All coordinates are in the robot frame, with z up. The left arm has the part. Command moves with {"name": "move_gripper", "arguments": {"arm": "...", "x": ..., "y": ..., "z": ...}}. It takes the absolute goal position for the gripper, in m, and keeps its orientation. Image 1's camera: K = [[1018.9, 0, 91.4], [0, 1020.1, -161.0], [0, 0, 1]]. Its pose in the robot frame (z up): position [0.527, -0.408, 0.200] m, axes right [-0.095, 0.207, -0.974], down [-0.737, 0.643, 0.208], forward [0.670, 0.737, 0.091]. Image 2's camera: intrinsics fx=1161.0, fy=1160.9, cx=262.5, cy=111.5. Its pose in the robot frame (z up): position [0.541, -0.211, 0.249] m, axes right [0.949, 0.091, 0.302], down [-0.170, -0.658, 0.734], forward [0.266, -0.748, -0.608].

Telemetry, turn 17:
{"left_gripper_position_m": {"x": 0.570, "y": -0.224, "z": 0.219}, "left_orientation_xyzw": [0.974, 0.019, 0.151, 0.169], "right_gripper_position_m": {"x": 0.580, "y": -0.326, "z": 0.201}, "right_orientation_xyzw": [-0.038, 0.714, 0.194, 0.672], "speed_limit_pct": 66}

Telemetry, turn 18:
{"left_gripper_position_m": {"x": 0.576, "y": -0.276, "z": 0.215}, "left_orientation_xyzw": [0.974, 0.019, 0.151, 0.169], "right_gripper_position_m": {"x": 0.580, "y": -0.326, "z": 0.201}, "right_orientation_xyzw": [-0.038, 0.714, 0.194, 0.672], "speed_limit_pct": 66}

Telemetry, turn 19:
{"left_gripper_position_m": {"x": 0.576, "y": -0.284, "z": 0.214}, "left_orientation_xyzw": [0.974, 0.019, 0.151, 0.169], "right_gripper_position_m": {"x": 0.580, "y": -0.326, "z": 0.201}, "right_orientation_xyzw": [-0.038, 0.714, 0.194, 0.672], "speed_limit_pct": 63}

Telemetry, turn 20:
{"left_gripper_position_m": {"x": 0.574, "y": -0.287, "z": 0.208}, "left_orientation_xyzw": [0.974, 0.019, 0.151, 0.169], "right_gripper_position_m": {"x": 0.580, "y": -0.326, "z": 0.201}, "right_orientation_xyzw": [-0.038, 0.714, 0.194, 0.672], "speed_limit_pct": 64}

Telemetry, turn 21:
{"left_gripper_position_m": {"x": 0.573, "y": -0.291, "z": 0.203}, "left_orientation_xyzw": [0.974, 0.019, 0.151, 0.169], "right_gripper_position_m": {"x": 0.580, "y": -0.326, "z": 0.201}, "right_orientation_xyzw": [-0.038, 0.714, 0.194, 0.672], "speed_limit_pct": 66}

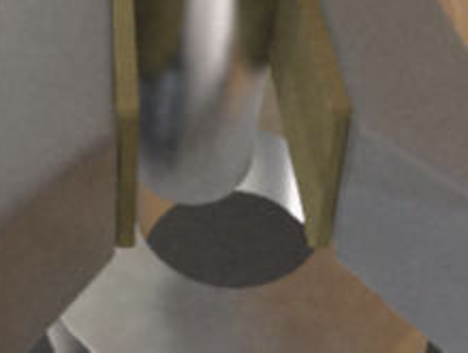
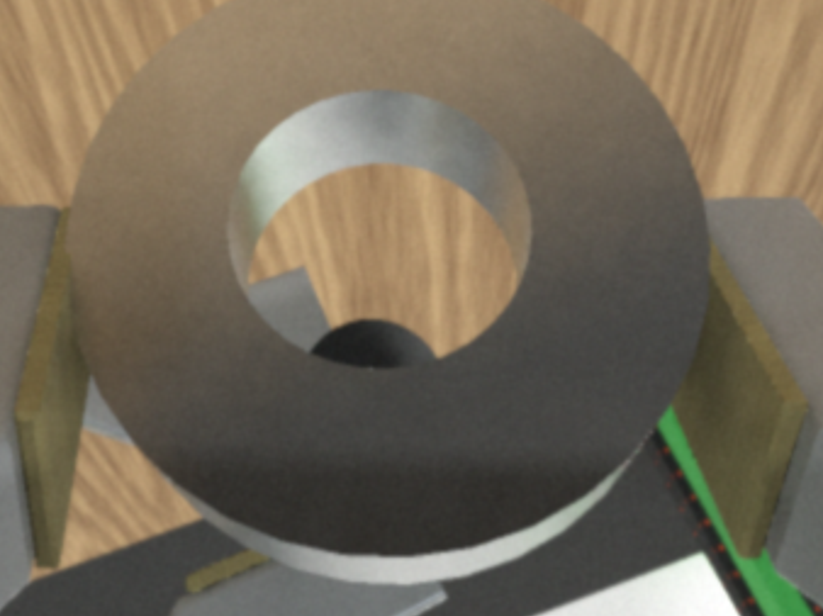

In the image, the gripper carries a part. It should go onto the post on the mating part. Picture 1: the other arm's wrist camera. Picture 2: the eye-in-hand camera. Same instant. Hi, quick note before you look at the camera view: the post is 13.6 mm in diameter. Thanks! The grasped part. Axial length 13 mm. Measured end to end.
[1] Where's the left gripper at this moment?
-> {"x": 0.573, "y": -0.291, "z": 0.203}
